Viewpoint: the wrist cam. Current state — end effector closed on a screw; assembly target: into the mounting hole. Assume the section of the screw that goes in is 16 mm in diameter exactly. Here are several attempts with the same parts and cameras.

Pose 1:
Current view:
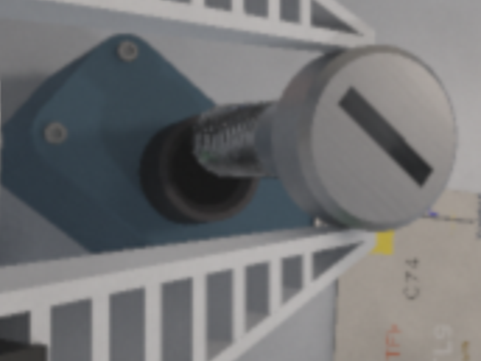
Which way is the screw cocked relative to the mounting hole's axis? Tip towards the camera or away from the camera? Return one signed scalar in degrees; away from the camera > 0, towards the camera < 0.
+6
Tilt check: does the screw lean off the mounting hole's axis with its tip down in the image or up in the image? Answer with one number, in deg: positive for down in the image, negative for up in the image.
-6
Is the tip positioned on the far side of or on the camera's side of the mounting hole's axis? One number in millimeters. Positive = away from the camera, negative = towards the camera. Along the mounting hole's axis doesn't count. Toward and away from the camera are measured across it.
+2
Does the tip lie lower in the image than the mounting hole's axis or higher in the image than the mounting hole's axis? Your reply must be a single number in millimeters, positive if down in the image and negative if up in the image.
-5
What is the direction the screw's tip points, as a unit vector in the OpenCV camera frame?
[-0.56, 0.04, 0.83]

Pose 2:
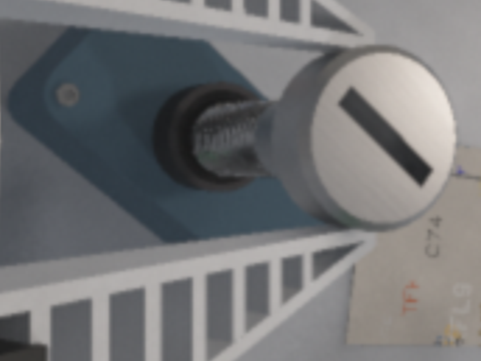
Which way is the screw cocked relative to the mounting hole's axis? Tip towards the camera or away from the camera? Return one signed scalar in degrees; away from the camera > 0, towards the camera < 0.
0
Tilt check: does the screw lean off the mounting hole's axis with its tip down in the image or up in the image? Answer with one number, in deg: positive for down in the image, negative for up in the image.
0
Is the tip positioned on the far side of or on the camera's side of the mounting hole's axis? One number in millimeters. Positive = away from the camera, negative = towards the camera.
0
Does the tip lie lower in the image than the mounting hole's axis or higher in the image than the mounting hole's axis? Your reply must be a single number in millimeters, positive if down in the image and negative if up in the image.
+1
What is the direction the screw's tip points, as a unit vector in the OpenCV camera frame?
[-0.56, 0.04, 0.83]
